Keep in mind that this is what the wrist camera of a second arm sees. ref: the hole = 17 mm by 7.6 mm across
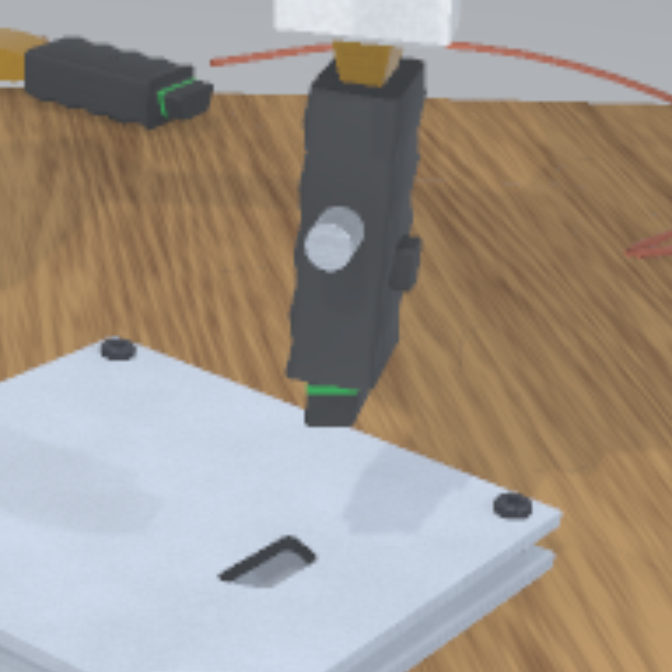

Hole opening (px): (273,564)
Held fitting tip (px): (339,407)
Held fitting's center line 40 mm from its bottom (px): (367,92)
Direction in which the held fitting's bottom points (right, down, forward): [-0.09, 0.80, 0.59]
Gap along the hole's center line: 25.6 mm
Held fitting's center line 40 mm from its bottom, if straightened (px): (367,92)
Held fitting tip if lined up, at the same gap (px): (285,394)
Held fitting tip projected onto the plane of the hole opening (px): (323,577)
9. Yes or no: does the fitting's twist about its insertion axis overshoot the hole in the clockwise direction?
No
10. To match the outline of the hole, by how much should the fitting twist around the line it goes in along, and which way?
Clockwise, 23°.
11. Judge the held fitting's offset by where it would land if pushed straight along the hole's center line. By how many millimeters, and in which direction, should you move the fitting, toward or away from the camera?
2.5 mm away from the camera
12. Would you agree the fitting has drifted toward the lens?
Yes
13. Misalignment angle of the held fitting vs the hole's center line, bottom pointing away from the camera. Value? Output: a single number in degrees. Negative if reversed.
0
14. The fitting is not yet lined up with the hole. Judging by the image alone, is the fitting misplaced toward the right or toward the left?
Toward the right
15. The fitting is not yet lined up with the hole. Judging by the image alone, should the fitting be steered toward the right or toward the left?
Toward the left
